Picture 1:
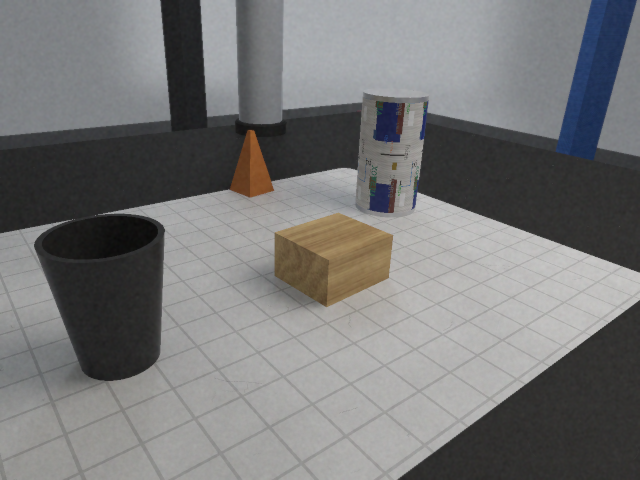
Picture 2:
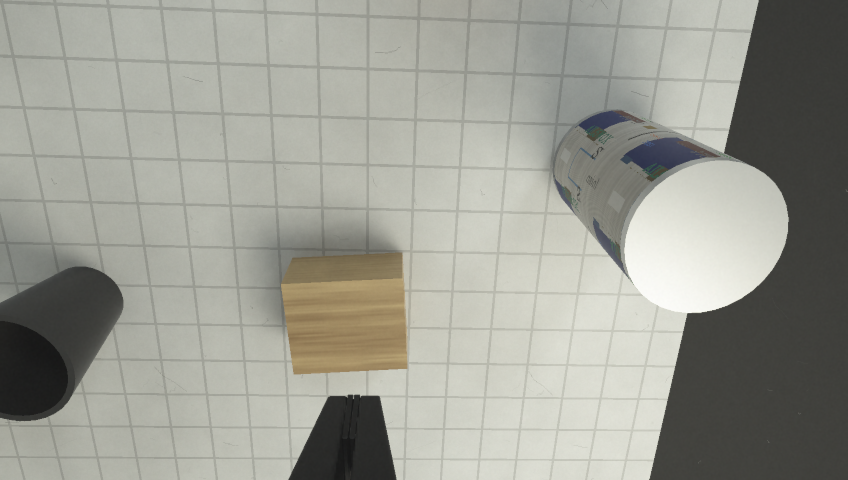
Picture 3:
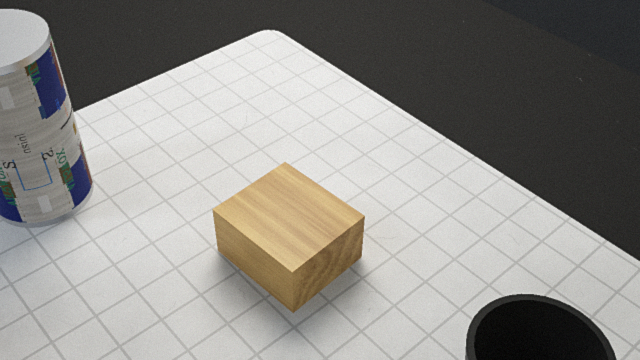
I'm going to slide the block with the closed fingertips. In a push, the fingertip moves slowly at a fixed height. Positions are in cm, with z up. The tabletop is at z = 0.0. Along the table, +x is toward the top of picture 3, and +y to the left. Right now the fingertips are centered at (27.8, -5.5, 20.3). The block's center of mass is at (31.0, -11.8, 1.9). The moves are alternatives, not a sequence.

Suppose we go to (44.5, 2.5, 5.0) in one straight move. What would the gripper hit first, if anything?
Nothing

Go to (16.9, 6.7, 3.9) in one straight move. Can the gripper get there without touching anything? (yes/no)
yes

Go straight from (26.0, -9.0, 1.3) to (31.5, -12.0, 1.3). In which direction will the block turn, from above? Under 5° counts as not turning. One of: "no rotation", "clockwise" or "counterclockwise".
no rotation

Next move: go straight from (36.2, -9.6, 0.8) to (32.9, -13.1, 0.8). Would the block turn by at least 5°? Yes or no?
Yes

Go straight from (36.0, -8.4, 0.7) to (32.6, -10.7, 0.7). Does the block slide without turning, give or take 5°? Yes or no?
Yes

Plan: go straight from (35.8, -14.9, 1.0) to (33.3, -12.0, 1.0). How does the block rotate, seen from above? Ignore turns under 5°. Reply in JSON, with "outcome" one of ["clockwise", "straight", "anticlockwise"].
{"outcome": "anticlockwise"}

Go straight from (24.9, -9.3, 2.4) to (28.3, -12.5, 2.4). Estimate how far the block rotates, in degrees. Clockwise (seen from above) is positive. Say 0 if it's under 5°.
-17

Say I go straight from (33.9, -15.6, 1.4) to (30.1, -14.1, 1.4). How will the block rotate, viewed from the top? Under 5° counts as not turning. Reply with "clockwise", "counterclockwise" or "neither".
clockwise

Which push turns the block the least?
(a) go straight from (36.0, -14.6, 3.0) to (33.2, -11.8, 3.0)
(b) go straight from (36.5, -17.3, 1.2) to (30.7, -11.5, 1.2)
(b)

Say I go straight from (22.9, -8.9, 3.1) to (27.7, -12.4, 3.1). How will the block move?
It slides, and turns counterclockwise by about 10° (seen from above).

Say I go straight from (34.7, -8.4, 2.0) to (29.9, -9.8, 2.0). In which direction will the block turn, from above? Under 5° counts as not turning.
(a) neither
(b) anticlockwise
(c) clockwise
b
